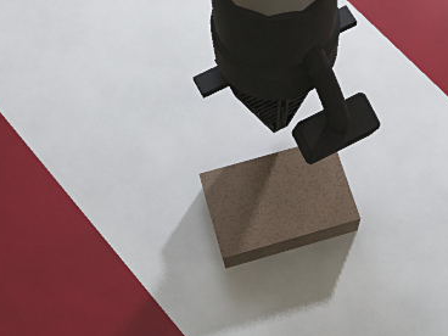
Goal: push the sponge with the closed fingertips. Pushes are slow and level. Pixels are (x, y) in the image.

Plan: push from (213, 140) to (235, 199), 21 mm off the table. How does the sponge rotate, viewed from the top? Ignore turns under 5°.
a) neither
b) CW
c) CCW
c
